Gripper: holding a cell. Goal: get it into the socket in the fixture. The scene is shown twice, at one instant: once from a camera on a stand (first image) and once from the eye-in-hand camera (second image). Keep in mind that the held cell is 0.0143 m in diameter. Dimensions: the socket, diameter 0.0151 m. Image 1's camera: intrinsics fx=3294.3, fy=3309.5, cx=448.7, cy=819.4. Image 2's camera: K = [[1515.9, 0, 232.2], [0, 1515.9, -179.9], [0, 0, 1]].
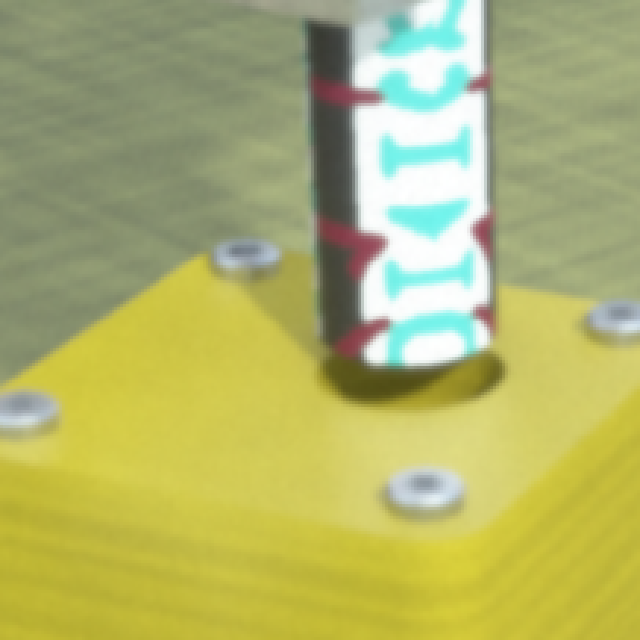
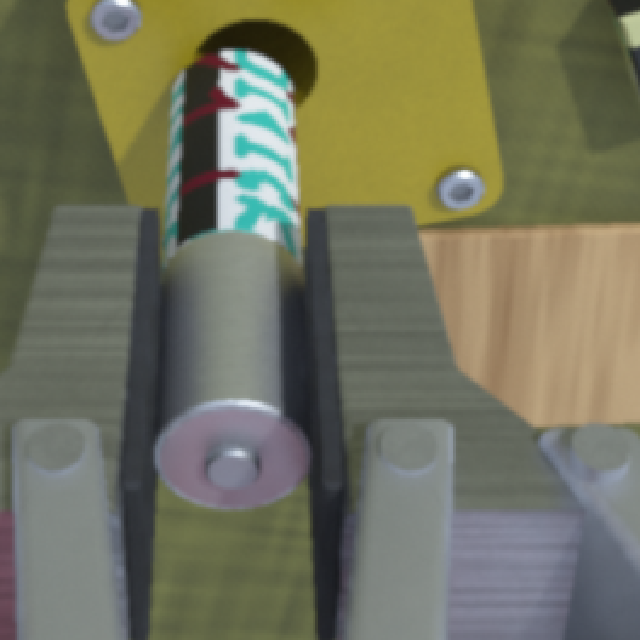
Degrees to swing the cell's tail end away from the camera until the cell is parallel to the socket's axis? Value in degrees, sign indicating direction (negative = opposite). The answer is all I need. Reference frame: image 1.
-3

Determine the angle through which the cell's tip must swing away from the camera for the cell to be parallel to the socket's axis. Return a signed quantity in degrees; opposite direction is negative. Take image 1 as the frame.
3

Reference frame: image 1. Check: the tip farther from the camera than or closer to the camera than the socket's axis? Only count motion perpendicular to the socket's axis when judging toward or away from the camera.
farther
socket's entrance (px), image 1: (410, 372)
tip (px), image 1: (407, 335)
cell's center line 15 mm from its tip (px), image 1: (401, 149)
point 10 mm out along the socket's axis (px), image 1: (407, 251)
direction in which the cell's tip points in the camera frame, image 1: [0.03, 0.88, 0.47]
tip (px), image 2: (232, 97)
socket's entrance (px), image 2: (254, 72)
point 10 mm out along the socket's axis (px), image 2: (258, 125)
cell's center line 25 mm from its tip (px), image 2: (232, 253)
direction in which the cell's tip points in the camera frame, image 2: [0.00, -0.48, 0.88]
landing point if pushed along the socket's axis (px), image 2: (232, 88)
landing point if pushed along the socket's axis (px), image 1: (408, 354)
